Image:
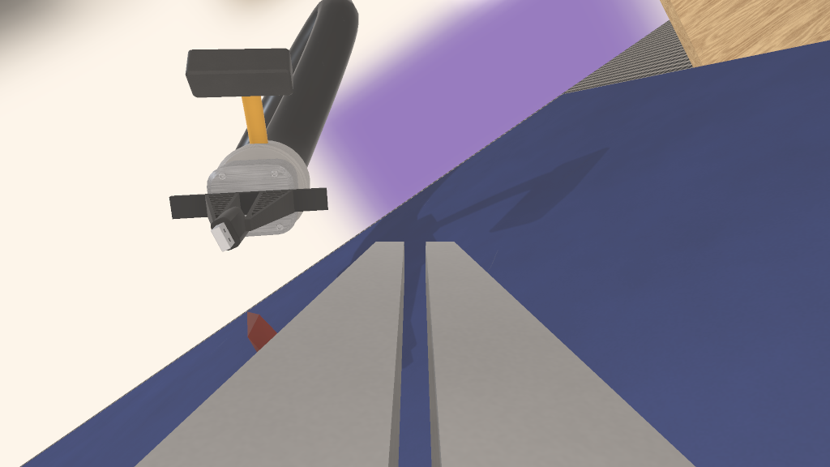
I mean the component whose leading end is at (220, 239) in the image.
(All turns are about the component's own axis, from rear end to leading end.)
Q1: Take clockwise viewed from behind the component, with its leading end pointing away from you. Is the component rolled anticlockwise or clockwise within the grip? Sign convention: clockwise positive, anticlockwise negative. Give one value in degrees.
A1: 21
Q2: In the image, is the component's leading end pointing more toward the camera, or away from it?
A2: Toward
